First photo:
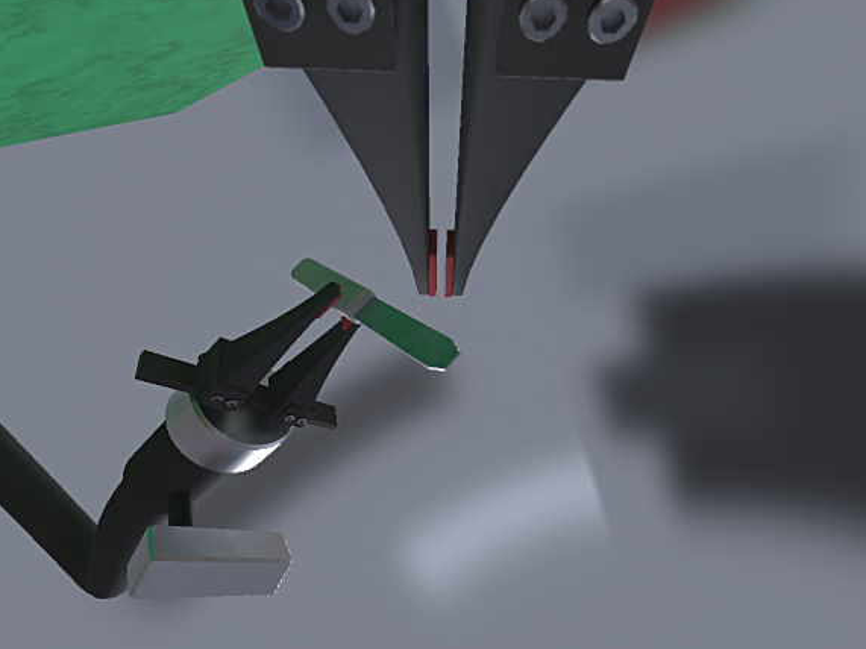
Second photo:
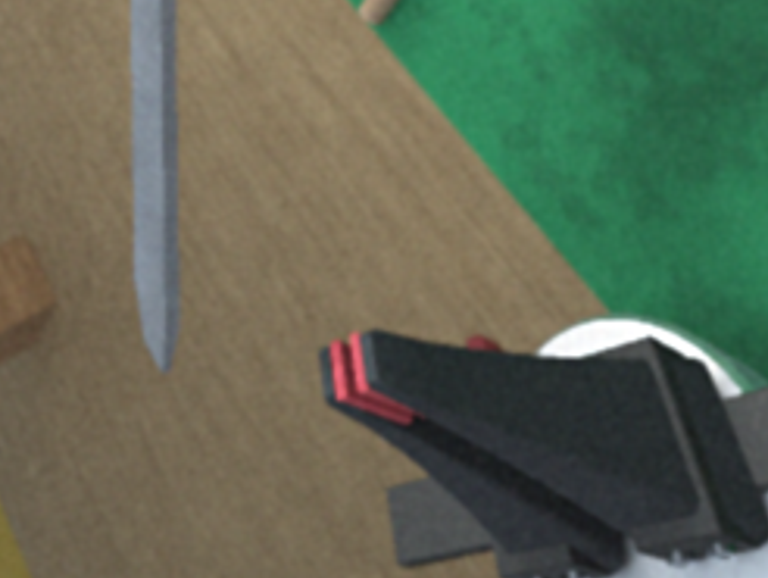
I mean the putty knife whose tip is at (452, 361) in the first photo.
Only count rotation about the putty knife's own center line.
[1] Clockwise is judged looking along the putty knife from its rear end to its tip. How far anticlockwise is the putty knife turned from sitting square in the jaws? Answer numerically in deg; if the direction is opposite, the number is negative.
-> +18
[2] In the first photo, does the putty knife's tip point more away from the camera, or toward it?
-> Toward
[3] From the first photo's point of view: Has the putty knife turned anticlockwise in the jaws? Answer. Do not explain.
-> No
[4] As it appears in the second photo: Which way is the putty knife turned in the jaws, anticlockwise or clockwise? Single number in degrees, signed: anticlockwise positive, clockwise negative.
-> +18
